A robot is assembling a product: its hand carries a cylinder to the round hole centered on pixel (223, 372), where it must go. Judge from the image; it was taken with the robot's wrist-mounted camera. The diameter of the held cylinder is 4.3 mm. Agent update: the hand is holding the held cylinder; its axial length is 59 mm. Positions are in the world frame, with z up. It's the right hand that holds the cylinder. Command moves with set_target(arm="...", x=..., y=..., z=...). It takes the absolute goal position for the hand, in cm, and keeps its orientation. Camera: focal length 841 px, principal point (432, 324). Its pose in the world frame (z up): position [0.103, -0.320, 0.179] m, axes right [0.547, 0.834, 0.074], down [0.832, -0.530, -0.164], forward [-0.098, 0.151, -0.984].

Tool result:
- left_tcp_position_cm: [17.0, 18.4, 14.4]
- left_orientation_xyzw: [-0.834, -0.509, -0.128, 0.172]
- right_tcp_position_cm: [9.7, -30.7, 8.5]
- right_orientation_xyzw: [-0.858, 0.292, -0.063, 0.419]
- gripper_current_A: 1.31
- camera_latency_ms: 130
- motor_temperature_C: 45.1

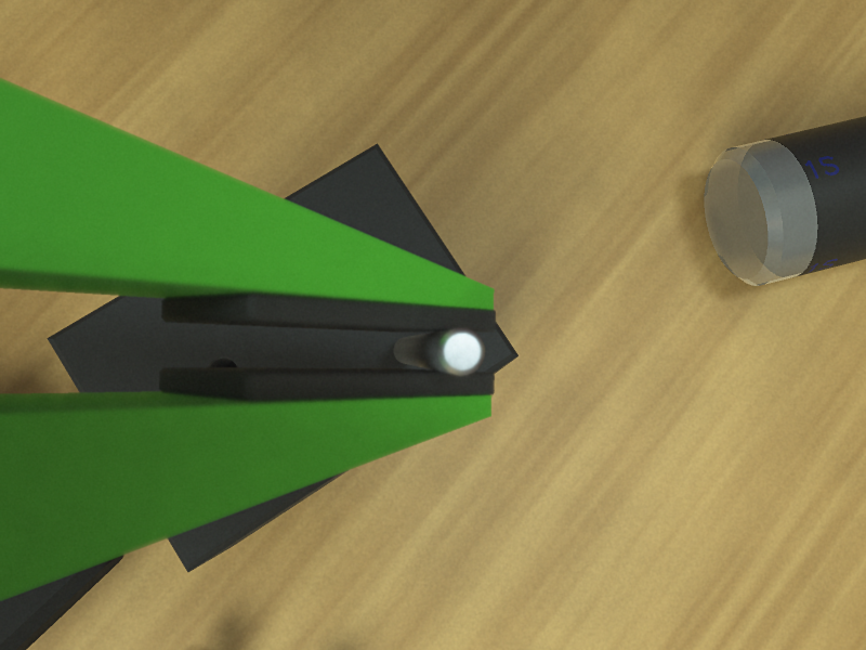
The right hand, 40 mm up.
set_target(arm="right", x=9.7, y=-30.7, z=12.5)
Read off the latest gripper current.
1.31 A
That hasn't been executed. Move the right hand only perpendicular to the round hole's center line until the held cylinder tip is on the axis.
set_target(arm="right", x=8.4, y=-33.3, z=8.5)
